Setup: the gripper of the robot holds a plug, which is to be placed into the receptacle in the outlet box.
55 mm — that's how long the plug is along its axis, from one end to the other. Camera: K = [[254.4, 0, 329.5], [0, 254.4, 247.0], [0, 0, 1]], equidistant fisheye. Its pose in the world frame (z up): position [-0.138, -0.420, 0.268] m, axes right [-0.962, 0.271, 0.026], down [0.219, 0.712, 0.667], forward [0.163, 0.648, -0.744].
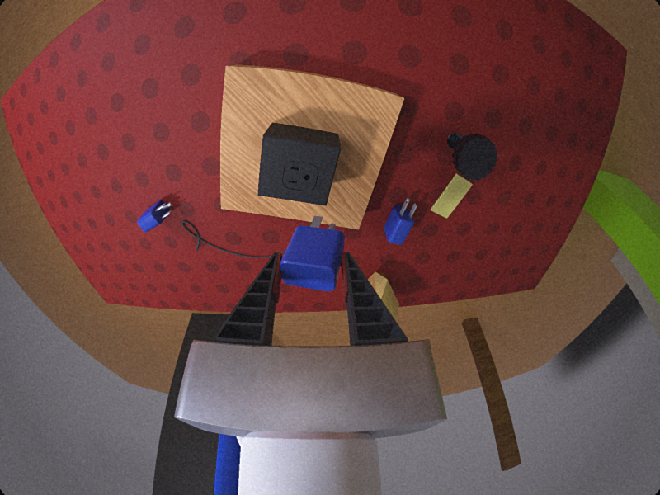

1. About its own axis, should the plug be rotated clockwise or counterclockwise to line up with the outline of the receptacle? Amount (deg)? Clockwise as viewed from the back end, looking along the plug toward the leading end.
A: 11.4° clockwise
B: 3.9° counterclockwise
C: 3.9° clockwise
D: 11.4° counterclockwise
A
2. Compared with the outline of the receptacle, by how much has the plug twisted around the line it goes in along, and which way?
Anticlockwise, 11.4°.
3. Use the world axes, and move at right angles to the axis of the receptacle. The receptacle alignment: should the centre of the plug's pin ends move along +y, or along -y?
-y
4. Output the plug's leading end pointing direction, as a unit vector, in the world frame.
[-0.20, 0.06, -0.98]
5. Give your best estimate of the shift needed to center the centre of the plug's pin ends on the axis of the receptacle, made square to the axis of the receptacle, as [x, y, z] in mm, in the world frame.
[12.8, -28.5, 0.0]
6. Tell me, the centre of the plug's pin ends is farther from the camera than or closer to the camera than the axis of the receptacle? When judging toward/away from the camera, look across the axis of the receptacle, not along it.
farther
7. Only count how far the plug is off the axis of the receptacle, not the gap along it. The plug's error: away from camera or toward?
Away from the camera.
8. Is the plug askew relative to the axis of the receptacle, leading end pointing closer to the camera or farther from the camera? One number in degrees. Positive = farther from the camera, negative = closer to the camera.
-1.2
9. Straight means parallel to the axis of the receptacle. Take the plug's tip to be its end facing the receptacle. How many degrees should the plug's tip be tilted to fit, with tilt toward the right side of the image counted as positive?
-12.0°
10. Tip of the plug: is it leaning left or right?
Right.
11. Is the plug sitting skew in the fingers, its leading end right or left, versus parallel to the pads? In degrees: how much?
right, 12.4°
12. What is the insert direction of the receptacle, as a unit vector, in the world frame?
[0.00, 0.00, -1.00]
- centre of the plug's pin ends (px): (325, 224)
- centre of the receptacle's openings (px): (300, 176)
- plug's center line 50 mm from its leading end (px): (309, 271)
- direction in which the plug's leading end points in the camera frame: [0.18, -0.66, 0.73]
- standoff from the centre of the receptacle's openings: 34.9 mm
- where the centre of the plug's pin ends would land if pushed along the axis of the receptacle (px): (324, 200)
